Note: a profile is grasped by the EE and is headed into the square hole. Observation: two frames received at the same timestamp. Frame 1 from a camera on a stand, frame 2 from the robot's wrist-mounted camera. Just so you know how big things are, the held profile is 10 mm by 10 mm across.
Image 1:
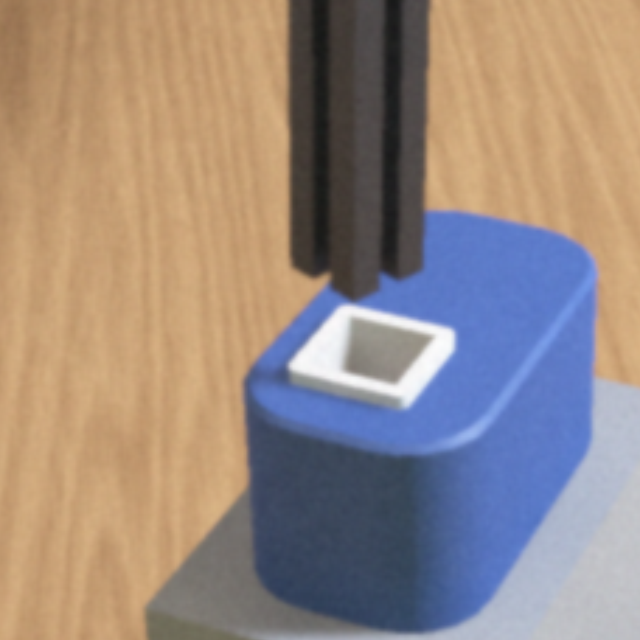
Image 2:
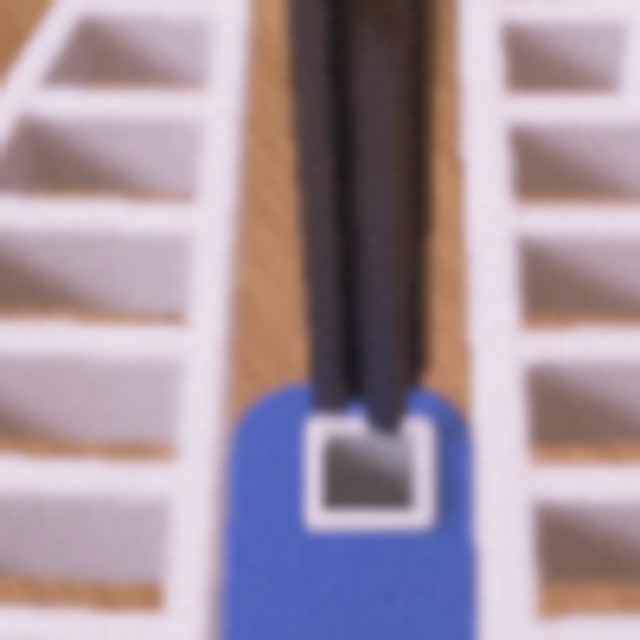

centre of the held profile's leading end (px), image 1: (356, 268)
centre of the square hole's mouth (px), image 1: (372, 349)
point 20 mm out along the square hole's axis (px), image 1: (367, 190)
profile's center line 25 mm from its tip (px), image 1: (358, 53)
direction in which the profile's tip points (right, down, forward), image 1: [-0.05, 0.86, 0.51]
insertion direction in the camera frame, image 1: [-0.02, 0.85, 0.53]
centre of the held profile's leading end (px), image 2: (371, 389)
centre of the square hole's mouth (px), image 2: (369, 470)
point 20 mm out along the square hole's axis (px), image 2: (371, 372)
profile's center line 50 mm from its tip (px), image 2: (364, 89)
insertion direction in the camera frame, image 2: [-0.01, 0.77, 0.64]
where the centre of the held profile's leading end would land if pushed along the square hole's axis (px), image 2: (369, 448)
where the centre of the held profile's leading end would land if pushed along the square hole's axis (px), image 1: (360, 363)
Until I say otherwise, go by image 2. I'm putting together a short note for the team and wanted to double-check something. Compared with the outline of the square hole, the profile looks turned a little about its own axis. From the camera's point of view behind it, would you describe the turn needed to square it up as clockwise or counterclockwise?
Counterclockwise
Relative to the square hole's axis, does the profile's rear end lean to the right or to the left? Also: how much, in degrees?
left, 1 degree
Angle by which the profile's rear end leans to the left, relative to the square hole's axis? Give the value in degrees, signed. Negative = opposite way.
1
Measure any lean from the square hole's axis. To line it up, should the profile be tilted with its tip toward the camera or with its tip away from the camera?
Tilt it 2° with its tip toward the camera.
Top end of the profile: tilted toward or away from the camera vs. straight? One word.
toward
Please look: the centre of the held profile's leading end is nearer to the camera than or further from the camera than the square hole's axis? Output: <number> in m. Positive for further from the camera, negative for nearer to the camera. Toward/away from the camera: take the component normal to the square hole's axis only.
0.0030
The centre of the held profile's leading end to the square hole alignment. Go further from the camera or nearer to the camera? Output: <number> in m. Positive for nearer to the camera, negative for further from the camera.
0.0030
